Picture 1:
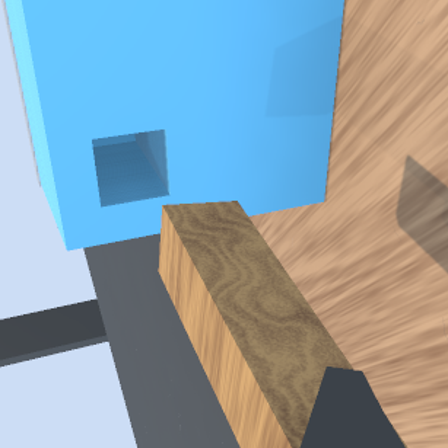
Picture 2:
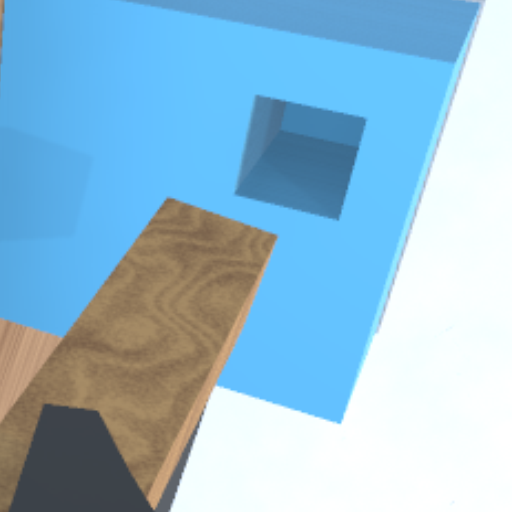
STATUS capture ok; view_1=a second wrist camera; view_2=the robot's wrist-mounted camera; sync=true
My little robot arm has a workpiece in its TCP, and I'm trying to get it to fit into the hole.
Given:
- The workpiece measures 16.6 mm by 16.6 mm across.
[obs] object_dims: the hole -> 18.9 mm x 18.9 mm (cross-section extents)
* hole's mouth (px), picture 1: (133, 168)
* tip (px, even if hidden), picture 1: (196, 235)
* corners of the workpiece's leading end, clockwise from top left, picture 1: (164, 206), (233, 202), (225, 261), (160, 267)
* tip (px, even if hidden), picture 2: (206, 262)
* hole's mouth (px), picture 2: (297, 158)
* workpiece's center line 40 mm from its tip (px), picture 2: (121, 405)
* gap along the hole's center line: 39.3 mm
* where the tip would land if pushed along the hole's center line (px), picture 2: (272, 167)
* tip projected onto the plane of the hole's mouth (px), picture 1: (146, 157)

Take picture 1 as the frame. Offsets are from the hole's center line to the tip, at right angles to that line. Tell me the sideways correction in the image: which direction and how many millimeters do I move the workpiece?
Left, 3.8 mm

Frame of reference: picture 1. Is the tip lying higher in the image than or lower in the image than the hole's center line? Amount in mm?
higher, 2.5 mm

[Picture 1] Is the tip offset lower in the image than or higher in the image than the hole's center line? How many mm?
higher, 2.5 mm

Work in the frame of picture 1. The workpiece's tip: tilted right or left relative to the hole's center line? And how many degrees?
right, 2.0 deg

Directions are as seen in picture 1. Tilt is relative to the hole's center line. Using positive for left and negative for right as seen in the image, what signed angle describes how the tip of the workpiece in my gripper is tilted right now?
-2.0°

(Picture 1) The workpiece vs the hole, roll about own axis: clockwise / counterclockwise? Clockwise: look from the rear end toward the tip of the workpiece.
clockwise

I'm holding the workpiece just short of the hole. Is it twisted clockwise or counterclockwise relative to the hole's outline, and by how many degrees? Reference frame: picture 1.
Clockwise, 6.5 degrees.
